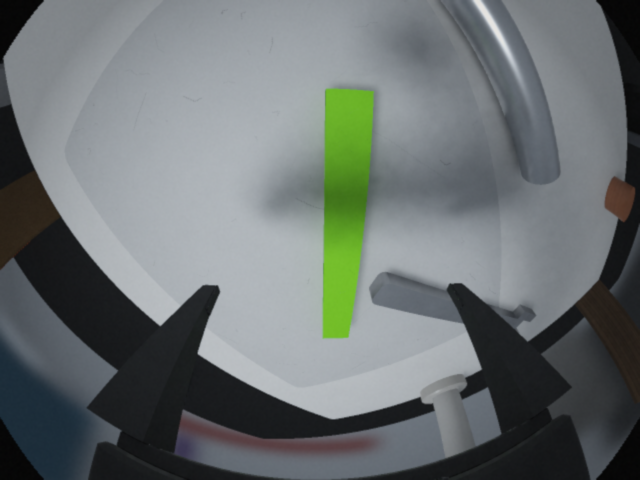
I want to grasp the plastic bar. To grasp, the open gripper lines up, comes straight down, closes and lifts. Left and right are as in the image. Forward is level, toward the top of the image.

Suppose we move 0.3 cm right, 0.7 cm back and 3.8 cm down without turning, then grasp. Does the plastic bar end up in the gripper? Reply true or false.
false

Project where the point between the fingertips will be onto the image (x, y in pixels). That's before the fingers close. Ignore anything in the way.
(338, 254)

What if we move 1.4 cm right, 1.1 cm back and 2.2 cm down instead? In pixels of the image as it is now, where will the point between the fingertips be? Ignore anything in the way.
(360, 277)
